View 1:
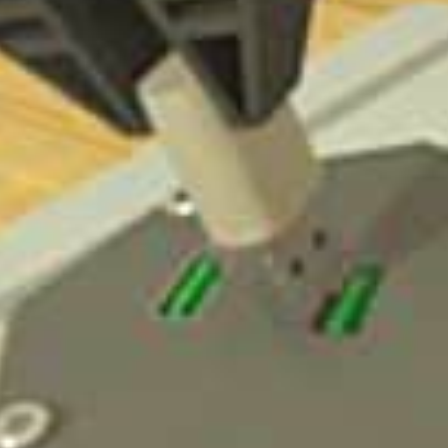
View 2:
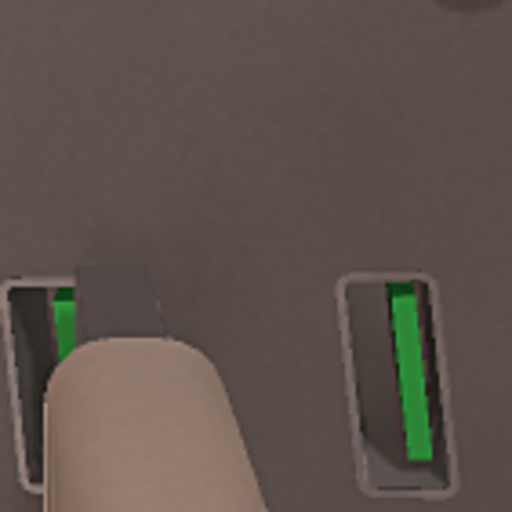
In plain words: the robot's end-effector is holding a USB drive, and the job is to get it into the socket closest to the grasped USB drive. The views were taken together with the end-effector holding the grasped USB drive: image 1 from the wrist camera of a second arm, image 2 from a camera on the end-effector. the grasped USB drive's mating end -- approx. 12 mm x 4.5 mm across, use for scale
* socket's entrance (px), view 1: x=354, y=297
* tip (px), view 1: x=311, y=293
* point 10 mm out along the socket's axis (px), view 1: x=338, y=227
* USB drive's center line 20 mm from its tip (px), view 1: x=240, y=147
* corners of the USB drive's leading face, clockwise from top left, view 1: x=319, y=261, x=351, y=260, x=303, y=327, x=270, y=327
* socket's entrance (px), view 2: x=55, y=385
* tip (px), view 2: x=111, y=364
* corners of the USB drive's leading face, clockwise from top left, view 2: x=73, y=263, x=149, y=263, x=149, y=465, x=73, y=465
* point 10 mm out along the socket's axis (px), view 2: x=29, y=480
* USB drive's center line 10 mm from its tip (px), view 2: x=129, y=457
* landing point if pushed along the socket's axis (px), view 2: x=115, y=346
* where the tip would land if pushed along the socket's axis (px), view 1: x=315, y=307

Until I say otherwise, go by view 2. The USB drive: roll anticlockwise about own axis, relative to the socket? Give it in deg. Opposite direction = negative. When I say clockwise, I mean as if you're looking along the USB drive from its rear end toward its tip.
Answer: -6

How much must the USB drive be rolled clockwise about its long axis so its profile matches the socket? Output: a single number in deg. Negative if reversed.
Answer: -6

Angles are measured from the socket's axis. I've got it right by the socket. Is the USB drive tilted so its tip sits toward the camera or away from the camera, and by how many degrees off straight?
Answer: Tip away from the camera, 4°

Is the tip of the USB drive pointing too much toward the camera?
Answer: No

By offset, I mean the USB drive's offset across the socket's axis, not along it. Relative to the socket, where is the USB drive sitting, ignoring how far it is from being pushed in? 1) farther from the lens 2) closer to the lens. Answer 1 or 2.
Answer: 2

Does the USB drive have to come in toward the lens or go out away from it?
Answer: out

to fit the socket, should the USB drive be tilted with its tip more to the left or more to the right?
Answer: right

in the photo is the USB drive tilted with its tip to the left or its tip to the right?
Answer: left
